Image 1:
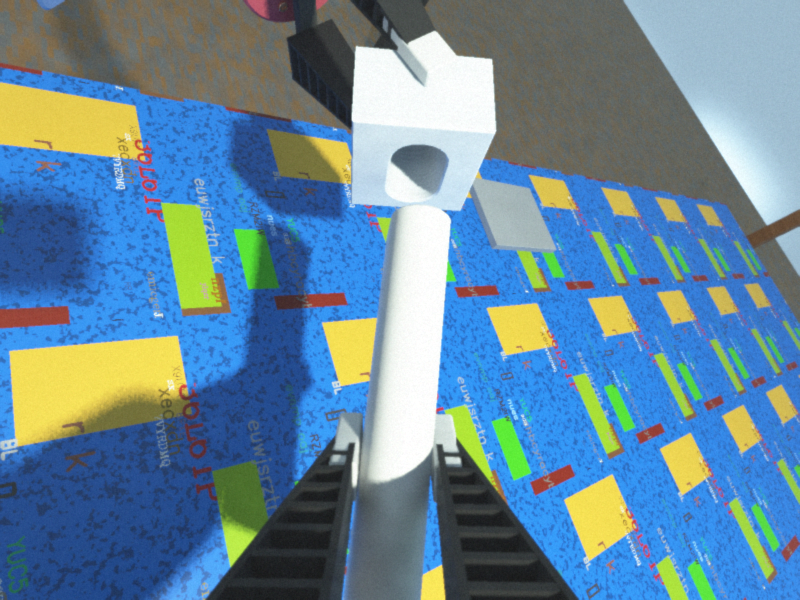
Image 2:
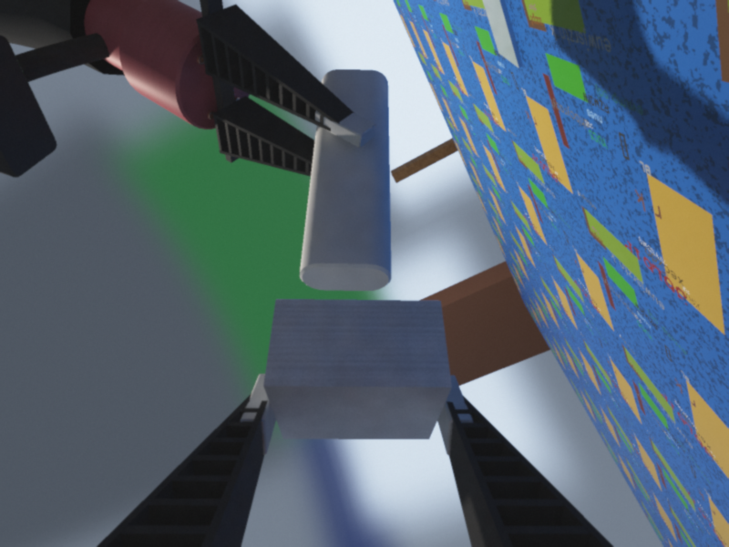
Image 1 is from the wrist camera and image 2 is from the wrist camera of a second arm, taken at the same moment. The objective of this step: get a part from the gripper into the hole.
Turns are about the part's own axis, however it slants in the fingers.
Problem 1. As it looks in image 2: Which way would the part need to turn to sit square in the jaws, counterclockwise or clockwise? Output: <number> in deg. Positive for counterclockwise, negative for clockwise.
-5.8
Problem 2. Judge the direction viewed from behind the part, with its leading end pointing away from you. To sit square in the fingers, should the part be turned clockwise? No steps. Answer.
no
